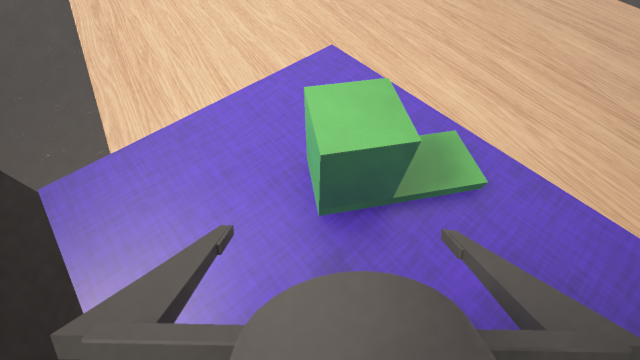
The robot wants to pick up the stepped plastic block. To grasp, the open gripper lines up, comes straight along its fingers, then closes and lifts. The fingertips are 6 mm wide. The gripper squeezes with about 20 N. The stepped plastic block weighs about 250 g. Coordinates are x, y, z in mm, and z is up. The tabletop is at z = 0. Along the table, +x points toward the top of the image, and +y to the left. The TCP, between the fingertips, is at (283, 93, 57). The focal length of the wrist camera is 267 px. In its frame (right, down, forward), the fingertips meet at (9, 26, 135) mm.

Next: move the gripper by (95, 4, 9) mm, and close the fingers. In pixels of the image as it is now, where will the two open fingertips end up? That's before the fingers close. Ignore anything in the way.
(249, 91) and (405, 95)

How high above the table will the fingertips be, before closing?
66 mm

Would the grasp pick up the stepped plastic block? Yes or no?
Yes

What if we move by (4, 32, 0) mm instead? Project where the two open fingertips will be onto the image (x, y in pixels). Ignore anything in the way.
(171, 222) and (376, 226)

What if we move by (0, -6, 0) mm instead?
(245, 229) and (452, 233)

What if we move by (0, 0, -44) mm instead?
(252, 256) and (414, 259)

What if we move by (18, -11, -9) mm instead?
(262, 205) and (445, 209)

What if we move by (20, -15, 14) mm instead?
(263, 181) and (470, 185)

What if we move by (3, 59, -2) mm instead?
(119, 224) and (323, 229)

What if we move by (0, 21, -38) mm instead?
(214, 252) and (382, 256)

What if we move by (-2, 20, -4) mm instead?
(195, 235) and (399, 239)
